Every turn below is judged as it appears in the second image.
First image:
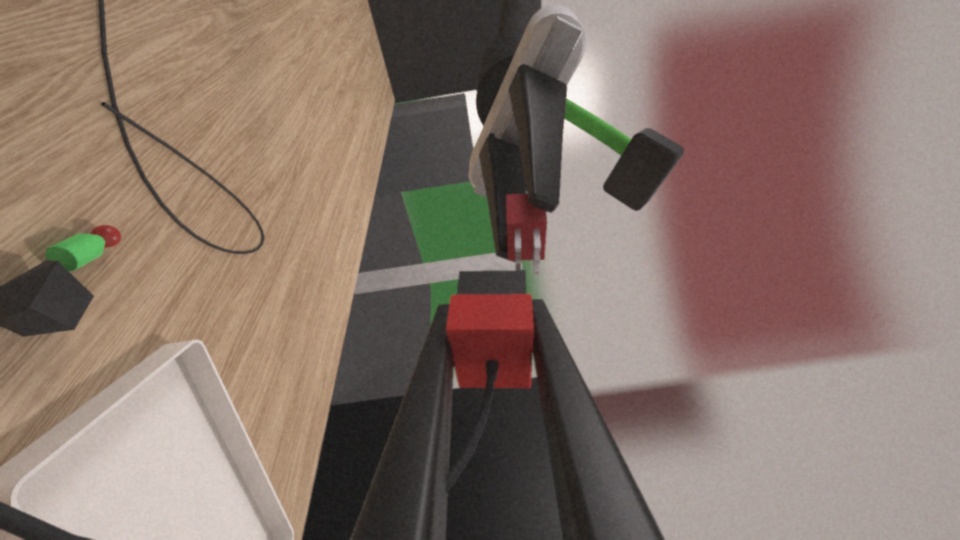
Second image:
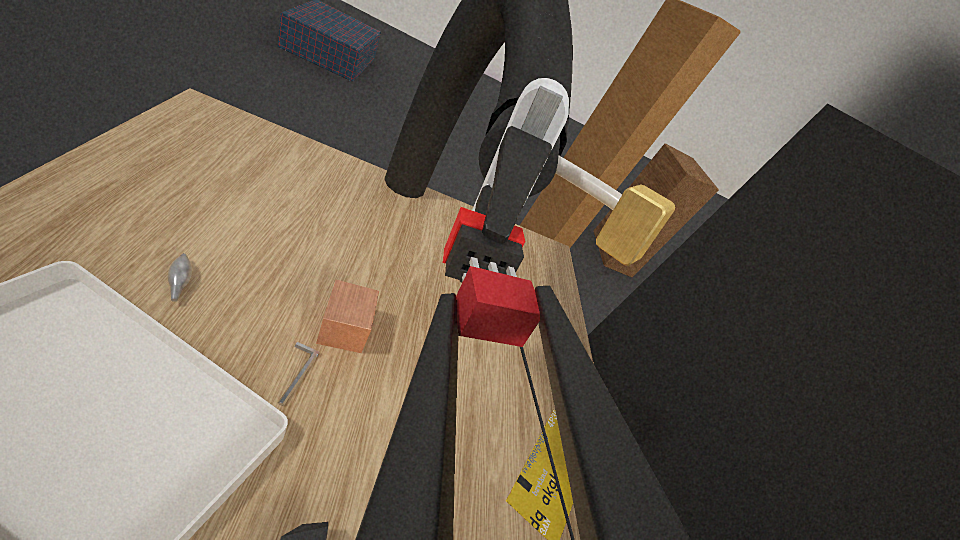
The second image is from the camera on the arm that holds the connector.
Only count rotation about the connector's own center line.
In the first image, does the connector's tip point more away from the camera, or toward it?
toward
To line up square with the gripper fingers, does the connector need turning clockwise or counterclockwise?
counterclockwise
